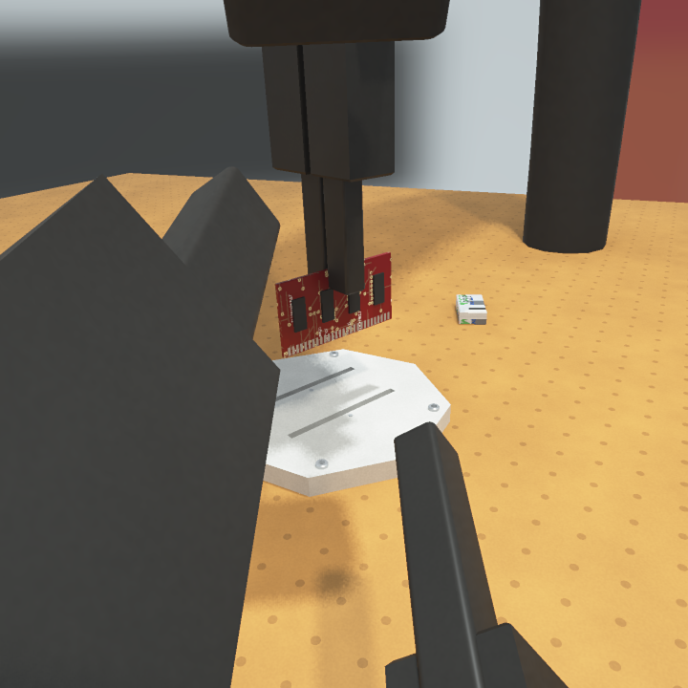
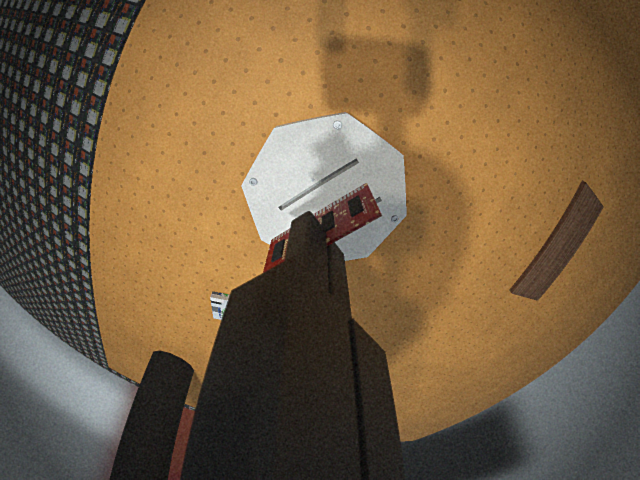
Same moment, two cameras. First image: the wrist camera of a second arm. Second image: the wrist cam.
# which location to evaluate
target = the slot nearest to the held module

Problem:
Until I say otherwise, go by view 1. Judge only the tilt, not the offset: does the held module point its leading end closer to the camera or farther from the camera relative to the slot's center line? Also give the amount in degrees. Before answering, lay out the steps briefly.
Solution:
Leading end at [340, 337]
10 mm back along its center line: [339, 315]
If it were straight, that would be at [339, 315]
The difference has a component of 0.0 px closer to the camera
At about 0.89 px/mm, that's 0.0 / 0.89 = 0.0 mm
Its rear end leans asin(0.0 / 10) = 0° that way
=> 0°
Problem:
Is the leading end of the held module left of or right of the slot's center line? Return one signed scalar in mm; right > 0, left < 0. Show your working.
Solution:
Leading end at [340, 337], slot at [344, 411]
Gap along the axis ≈ 37.7 mm
Pushed straight in, it lands at [343, 411]
Its miss has a component of 0.5 px left
Scale that way ≈ 2.17 px/mm
Offset = 0.5 / 2.17 = 0.2 mm
=> -0.2
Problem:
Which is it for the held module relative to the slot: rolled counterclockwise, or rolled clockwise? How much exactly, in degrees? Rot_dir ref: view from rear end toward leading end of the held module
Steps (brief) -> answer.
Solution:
Across its leading end, its midline runs from [285, 357] to [389, 319]
Matched to the slot, that would run from [285, 357] to [389, 319]
So it's rolled about 0°
=> 0°
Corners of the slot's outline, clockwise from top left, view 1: [287, 434], [390, 388], [395, 390], [291, 438]
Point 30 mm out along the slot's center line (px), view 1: [341, 353]
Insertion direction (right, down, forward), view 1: [0.04, 0.90, 0.43]
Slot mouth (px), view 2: [316, 185]
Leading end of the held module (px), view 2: [316, 213]
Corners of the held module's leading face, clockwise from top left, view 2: [272, 238], [364, 183], [366, 185], [274, 240]
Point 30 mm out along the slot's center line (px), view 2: [316, 206]
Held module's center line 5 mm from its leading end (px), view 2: [316, 218]
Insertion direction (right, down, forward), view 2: [0.00, -0.55, 0.83]
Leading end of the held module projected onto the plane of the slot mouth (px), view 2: [317, 185]
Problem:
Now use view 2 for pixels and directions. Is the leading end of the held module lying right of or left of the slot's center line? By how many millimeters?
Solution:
Right, 0.2 mm
